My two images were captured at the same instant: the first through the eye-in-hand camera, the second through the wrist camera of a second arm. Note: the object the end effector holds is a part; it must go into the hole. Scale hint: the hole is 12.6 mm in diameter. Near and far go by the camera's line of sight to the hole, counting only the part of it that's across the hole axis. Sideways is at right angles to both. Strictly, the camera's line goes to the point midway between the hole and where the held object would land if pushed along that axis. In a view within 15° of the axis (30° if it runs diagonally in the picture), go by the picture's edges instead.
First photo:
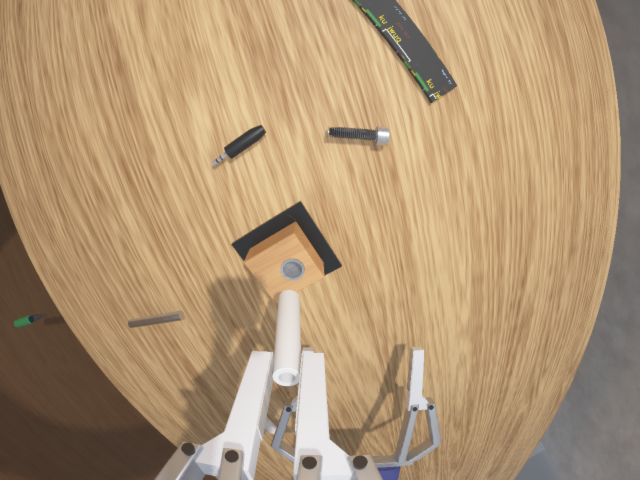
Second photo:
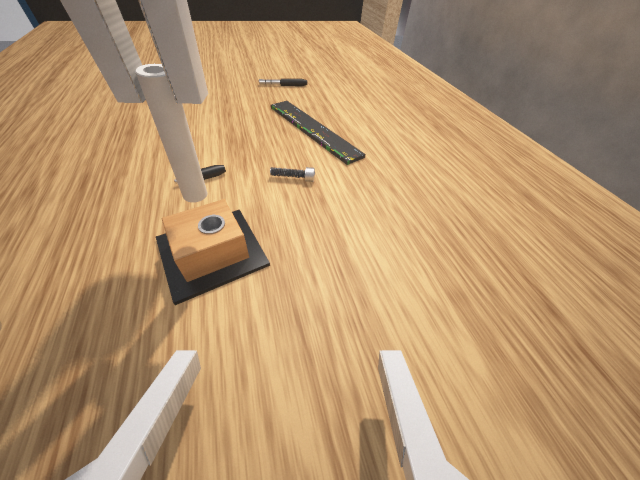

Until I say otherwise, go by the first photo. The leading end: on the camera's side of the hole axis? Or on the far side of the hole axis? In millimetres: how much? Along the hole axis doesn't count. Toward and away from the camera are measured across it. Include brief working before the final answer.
The first photo: leading end at (289, 298), hole at (292, 270)
The second photo: leading end at (195, 194), hole at (211, 223)
Let g be the gap along the axis, d the offset away from the first photo's camera, and s the offset to the right in the first photo
s ≈ 0.1 mm
In the first photo it looks 17.0 mm out along the axis: 0.48 g + 0.88 d = 17.0
In the second photo it looks 17.0 mm out along the axis: 0.73 g - 0.55 d - 0.41 s = 17.0
Solving: g = 26.9 mm, d = 4.7 mm
=> 4.7 mm to the far side
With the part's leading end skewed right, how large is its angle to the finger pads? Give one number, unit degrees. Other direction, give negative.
-5
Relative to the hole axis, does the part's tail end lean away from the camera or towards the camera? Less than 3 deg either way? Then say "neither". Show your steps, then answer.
Leading end at (289, 298)
50 mm back along its center line: (287, 361)
If it were straight, that would be at (282, 360)
The difference has a component of 0.6 px away from the camera
At about 1.5 px/mm, that's 0.6 / 1.5 = 0.4 mm
Its tail end leans asin(0.4 / 50) = 0° that way
=> neither
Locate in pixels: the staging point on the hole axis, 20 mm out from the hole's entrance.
(290, 285)
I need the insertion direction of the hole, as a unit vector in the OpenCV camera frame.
[-0.02, -0.38, 0.92]
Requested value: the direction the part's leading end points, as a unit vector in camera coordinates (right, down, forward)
[-0.07, -0.40, 0.92]
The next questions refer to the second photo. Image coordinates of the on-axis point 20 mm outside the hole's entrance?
(202, 198)
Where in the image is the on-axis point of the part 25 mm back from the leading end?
(181, 153)
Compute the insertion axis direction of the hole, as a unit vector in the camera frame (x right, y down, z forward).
[-0.05, 0.65, 0.76]
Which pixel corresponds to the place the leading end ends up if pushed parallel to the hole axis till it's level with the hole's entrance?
(208, 229)
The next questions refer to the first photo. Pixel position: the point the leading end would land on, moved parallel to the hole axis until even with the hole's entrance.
(291, 276)
